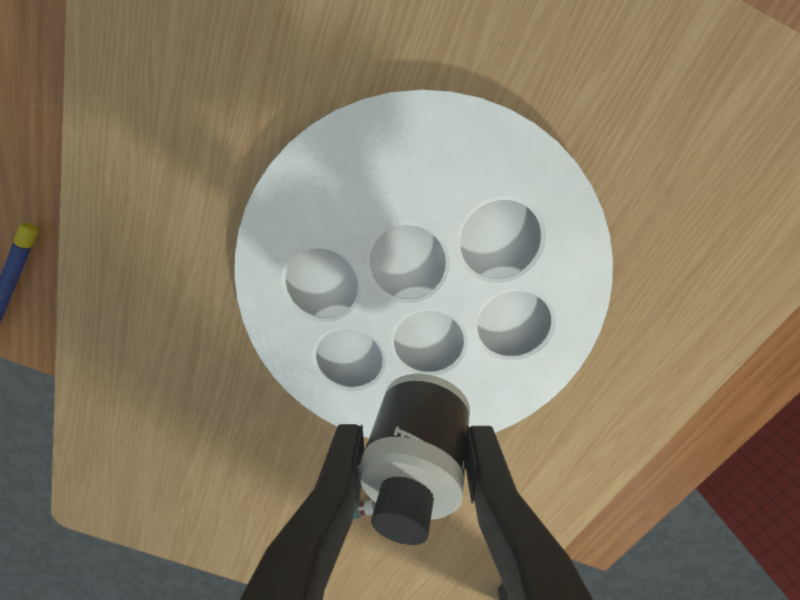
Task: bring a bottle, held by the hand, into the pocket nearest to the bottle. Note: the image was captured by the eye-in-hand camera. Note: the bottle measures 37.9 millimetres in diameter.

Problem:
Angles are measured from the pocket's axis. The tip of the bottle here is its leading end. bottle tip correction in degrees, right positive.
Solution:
-11

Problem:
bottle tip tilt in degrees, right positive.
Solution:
11

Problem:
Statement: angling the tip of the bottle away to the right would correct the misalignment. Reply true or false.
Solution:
false

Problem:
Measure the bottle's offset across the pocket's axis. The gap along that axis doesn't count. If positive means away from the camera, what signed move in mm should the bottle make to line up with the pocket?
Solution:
+1 mm

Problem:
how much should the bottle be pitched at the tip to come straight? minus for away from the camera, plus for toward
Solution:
-10°

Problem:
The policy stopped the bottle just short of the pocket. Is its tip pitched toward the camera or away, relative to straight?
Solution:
Its tip is pitched toward the camera.

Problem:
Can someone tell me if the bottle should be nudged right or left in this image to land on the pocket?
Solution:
It should be nudged right.

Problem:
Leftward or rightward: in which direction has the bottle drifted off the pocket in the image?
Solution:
Leftward

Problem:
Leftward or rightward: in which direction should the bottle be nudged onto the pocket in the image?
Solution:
Rightward
